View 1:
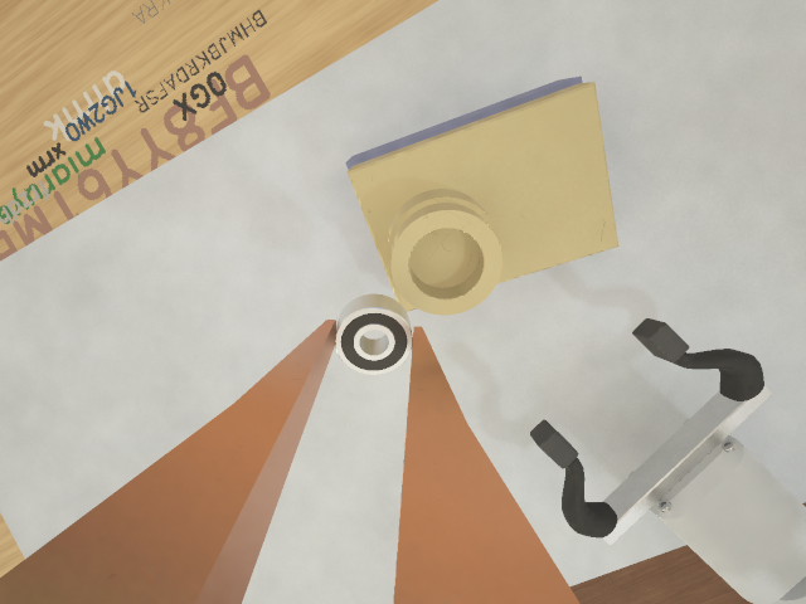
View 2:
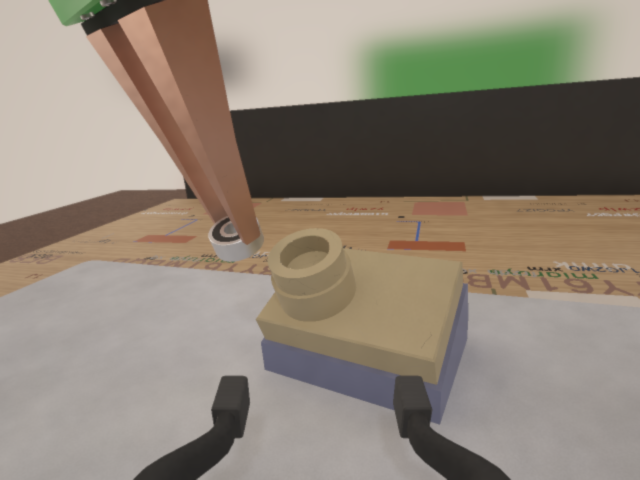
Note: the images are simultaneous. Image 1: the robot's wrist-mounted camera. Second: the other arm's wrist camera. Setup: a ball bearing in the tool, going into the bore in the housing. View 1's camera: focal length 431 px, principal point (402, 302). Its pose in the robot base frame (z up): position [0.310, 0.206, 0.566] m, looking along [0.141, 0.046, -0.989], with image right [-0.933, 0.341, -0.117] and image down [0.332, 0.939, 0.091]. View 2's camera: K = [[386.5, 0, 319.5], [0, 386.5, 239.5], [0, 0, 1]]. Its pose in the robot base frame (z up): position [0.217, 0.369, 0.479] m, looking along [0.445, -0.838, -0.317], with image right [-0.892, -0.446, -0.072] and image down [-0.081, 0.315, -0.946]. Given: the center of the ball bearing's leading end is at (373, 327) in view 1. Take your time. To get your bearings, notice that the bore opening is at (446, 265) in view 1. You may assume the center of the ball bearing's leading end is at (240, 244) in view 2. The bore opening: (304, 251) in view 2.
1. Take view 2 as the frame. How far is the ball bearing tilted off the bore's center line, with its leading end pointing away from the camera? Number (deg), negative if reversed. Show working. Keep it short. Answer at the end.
If it were straight, the ball bearing would be seen about 58° from end-on
It's seen about 54° from end-on
Its back end leans 58 - 54 = 4° toward the camera, so its leading end points away from the camera
=> 4
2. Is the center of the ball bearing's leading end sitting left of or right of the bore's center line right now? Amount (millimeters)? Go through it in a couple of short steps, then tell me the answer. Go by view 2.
Leading end at (240, 244), bore at (304, 251)
Gap along the axis ≈ 9.3 mm
Pushed straight in, it lands at (246, 257)
Its miss has a component of 56.4 px left
Scale that way ≈ 1.9 px/mm
Offset = 56.4 / 1.9 = 29.7 mm
=> 29.7 mm left
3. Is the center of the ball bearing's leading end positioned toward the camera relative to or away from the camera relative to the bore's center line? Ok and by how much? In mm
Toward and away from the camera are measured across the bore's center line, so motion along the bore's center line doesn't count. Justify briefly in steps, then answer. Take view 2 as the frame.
View 2: leading end at (240, 244), bore at (304, 251)
View 1: leading end at (373, 327), bore at (446, 265)
Let g be the gap along the axis, d the offset away from view 2's camera, and s the offset to the right in view 2
s ≈ -29.7 mm
In view 2 it looks 14.3 mm out along the axis: 0.8 g + 0.59 d + 0.05 s = 14.3
In view 1 it looks 14.7 mm out along the axis: 0.35 g - 0.63 d - 0.69 s = 14.7
Solving: g = 9.2 mm, d = 14.3 mm
=> 14.3 mm away
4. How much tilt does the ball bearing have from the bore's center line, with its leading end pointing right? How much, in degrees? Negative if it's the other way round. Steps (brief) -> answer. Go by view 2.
Leading end at (240, 244)
10 mm back along its center line: (233, 229)
If it were straight, that would be at (233, 229)
The difference has a component of 0.7 px right
At about 1.99 px/mm, that's 0.7 / 1.99 = 0.4 mm
Its back end leans asin(0.4 / 10) = 2° that way, so its leading end points left
=> -2
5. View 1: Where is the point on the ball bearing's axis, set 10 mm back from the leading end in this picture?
(374, 341)
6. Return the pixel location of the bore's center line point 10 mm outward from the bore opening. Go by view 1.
(449, 275)
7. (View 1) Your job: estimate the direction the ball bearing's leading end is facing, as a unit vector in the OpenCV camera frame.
[-0.07, -0.41, 0.91]
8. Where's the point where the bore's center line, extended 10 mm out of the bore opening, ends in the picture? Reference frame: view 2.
(299, 236)
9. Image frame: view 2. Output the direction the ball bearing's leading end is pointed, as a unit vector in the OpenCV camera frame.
[0.18, 0.76, 0.63]
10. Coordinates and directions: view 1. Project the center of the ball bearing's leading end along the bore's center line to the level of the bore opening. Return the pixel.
(375, 315)
